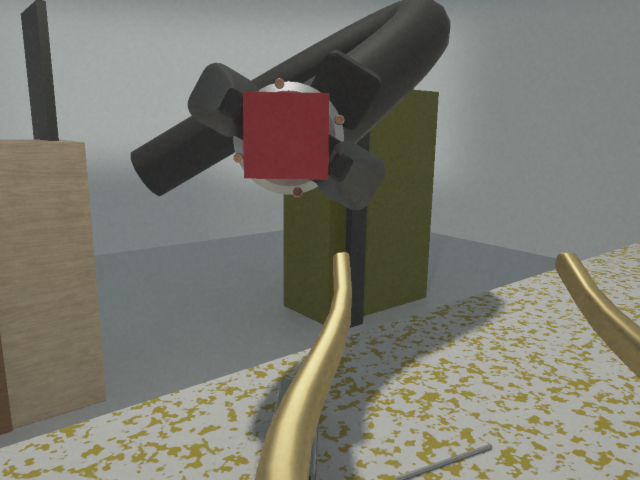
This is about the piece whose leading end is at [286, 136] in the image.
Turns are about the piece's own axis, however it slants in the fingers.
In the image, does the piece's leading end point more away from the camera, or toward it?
toward

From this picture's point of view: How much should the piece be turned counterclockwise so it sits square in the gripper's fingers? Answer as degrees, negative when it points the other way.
-30
